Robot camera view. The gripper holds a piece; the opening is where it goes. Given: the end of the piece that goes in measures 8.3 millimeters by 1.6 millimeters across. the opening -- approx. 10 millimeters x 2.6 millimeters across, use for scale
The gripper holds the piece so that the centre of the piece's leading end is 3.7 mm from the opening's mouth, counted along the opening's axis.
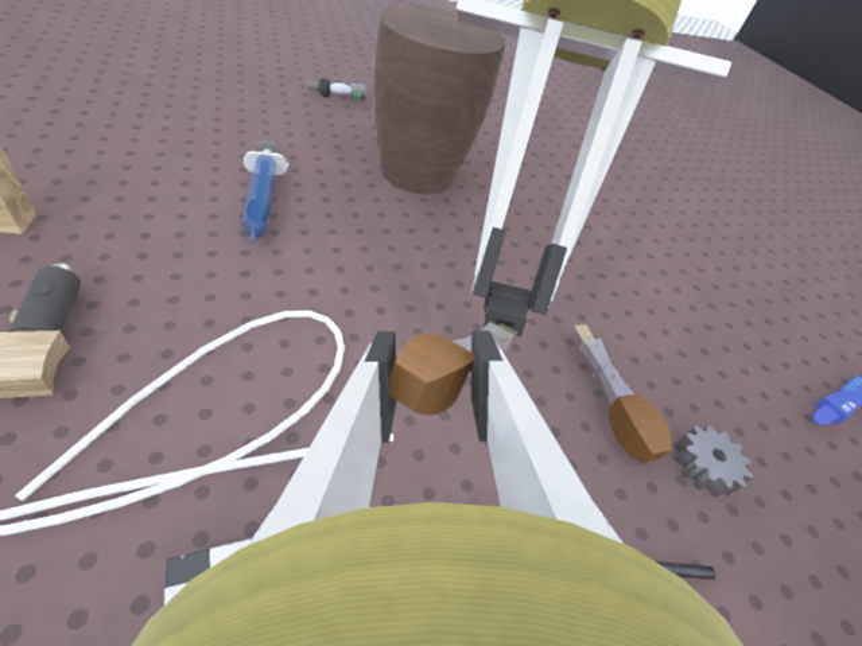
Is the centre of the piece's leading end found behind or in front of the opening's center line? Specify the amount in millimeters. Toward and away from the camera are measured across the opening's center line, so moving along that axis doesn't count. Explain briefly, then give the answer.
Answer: Leading end at [509, 329], opening at [504, 323]
Gap along the axis ≈ 3.7 mm
Pushed straight in, it lands at [509, 324]
Its miss has a component of 0.8 px away from the viewer
Scale that way ≈ 1.92 px/mm
Offset = 0.8 / 1.92 = 0.4 mm
=> Behind, 0.4 mm
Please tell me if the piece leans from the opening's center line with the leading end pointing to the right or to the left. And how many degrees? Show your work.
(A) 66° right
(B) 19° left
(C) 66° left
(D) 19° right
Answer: Leading end at [509, 329]
50 mm back along its center line: [456, 358]
If it were straight, that would be at [500, 413]
The difference has a component of 48.9 px to the left
At about 2.99 px/mm, that's 48.9 / 2.99 = 16.4 mm
Its back end leans asin(16.4 / 50) = 19° that way, so its leading end points to the right
=> D
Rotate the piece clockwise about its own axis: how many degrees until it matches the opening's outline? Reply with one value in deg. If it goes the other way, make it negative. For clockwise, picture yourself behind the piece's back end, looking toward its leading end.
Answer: -6
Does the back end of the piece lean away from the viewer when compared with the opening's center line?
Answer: No
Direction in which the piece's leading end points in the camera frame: [0.49, -0.18, 0.85]
